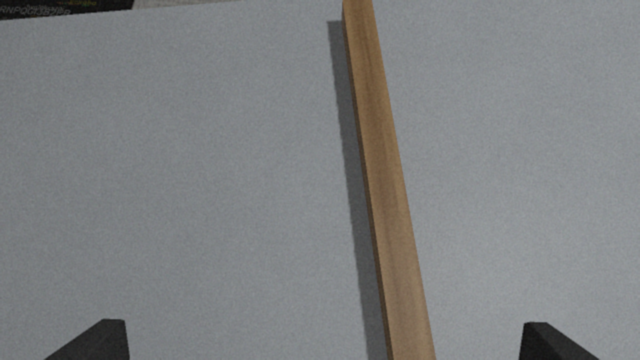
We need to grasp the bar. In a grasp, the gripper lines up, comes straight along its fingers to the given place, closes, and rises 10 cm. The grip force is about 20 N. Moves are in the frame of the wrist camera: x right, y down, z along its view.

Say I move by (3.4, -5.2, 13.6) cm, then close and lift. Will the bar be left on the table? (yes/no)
no
